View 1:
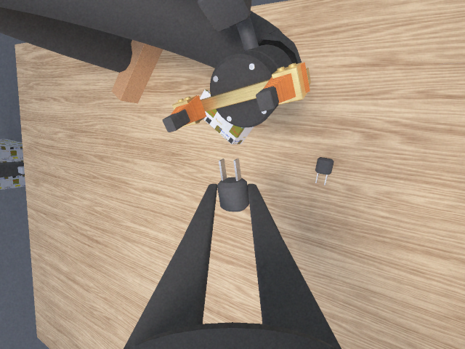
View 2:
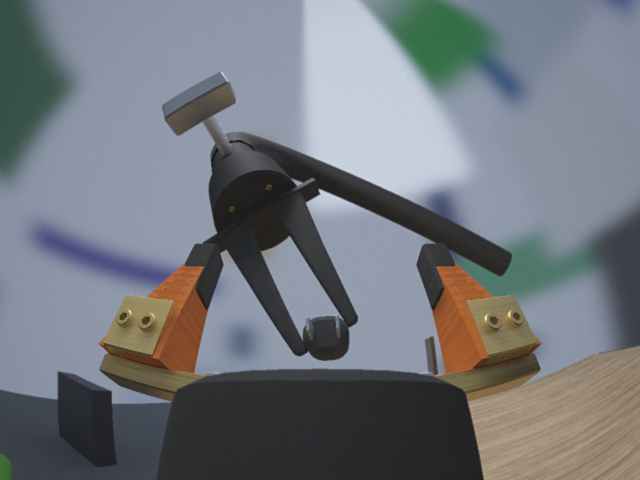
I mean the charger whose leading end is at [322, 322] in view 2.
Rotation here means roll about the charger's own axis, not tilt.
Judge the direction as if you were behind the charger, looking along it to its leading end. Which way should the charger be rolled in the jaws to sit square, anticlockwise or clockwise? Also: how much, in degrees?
Clockwise, 27°
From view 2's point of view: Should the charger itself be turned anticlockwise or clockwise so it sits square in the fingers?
Anticlockwise
